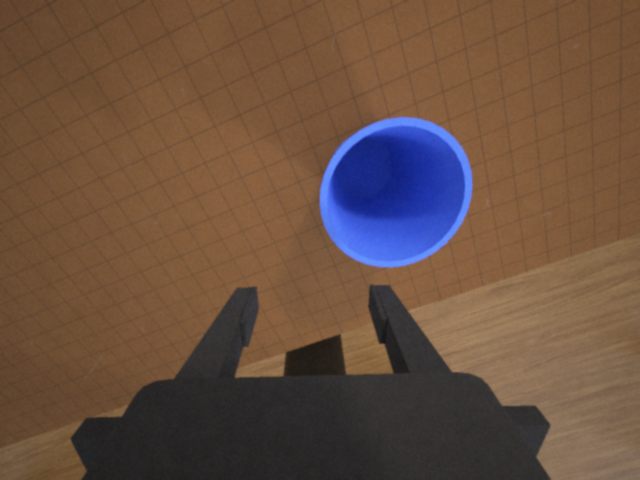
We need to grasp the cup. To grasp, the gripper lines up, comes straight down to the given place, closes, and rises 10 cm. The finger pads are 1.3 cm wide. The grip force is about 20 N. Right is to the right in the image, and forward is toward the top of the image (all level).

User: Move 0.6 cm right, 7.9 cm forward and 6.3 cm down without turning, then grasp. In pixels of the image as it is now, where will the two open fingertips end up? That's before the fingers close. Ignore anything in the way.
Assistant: (276, 115) and (368, 115)

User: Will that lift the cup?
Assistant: No.
